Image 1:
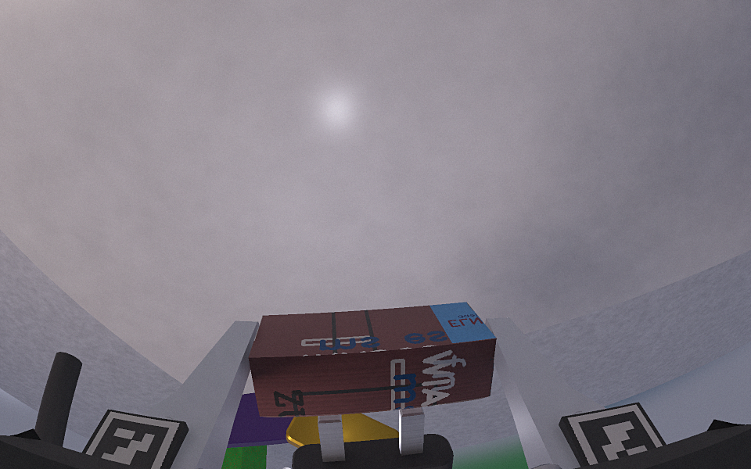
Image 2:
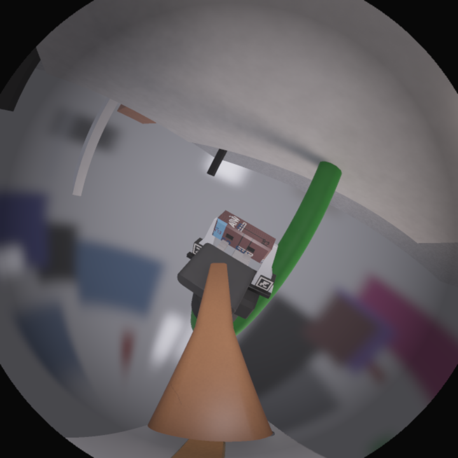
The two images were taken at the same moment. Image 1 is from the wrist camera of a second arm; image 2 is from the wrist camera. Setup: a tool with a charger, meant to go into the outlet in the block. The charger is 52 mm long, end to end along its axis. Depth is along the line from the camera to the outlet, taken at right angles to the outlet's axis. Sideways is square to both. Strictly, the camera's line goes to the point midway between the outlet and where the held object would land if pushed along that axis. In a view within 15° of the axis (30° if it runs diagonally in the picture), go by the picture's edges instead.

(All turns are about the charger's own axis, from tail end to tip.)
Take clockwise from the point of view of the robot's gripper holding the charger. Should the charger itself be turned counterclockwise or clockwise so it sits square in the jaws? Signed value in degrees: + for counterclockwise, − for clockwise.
18
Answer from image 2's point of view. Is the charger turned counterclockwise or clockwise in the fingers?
Clockwise
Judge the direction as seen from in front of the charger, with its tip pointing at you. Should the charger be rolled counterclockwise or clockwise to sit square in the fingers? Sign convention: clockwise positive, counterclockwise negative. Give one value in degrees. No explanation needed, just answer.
18
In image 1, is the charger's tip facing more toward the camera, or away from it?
Toward
